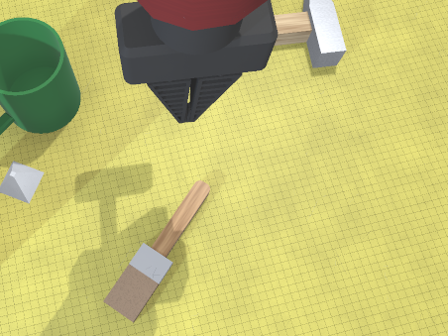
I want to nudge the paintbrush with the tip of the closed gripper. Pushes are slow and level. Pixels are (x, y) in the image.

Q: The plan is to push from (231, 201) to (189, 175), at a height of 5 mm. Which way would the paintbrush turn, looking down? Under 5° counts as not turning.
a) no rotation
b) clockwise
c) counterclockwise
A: c
